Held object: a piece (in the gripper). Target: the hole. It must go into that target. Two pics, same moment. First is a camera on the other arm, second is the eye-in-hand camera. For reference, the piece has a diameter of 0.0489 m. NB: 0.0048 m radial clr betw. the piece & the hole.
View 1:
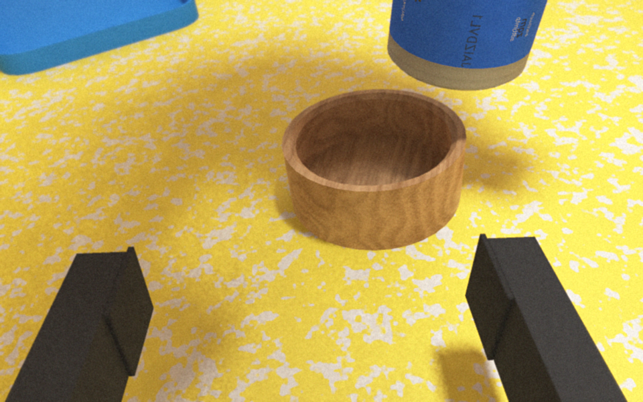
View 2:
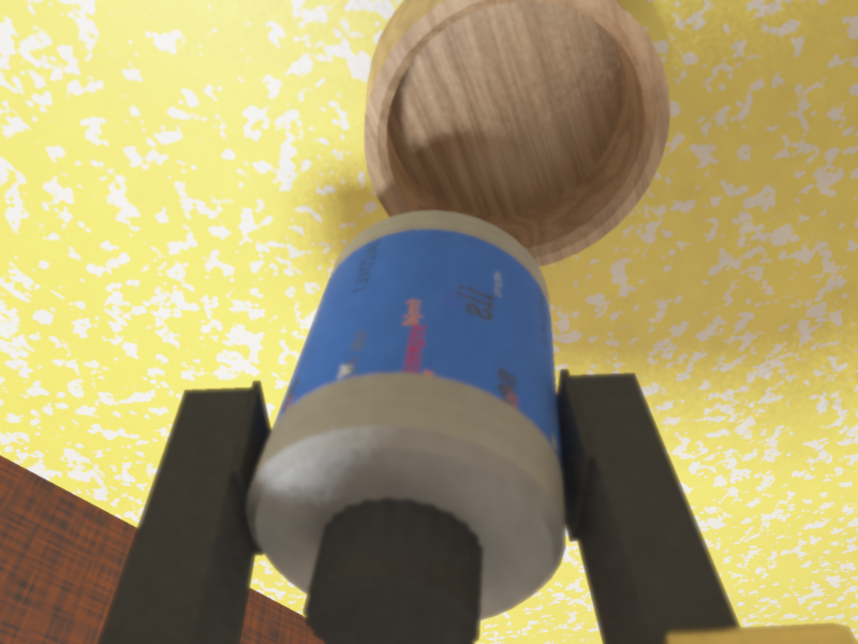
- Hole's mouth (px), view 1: [372, 133]
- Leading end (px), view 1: [454, 56]
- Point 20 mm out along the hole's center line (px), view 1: [369, 85]
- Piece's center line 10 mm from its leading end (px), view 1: [460, 30]
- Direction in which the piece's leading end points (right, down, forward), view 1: [-0.02, 0.71, 0.70]
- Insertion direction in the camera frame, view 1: [0.10, 0.76, 0.64]
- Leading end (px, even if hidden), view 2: [438, 303]
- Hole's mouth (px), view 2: [516, 143]
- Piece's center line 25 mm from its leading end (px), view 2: [426, 380]
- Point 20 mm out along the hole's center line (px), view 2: [530, 183]
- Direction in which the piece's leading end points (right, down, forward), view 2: [0.10, -0.61, 0.79]
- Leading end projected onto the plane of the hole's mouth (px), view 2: [433, 251]
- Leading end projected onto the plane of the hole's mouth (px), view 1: [450, 110]
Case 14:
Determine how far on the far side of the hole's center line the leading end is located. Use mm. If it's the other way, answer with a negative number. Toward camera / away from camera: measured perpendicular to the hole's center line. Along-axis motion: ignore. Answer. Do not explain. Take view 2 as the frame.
23
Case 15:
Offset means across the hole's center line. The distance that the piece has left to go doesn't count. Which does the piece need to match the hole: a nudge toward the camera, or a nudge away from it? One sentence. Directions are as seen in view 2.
It needs a nudge toward the camera.
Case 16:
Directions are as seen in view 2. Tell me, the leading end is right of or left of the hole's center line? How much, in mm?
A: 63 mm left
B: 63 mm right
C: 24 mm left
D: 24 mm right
C
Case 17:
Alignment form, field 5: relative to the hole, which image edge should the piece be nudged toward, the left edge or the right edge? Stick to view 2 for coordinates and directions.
Right edge
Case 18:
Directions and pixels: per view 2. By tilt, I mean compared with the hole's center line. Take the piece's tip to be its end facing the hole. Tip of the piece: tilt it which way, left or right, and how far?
8° to the left
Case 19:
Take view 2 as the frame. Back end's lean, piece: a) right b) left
b
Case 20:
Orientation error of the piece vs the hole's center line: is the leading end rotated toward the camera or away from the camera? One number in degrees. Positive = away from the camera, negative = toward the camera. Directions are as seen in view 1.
3
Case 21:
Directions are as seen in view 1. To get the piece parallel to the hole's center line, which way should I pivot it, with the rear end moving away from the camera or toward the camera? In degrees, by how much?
Away, 3 degrees
